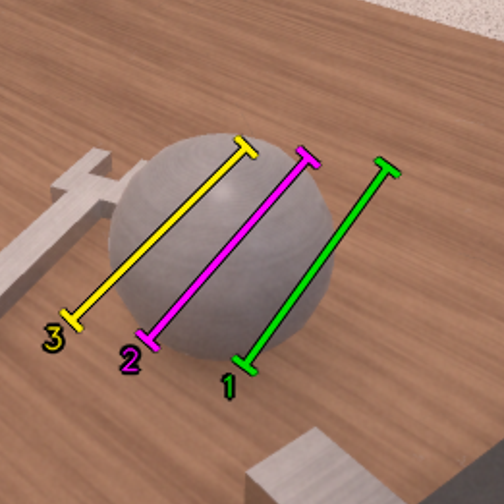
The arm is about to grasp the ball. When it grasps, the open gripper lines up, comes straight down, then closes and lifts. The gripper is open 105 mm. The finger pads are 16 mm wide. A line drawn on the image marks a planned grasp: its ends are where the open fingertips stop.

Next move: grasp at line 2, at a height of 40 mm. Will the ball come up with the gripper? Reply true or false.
true
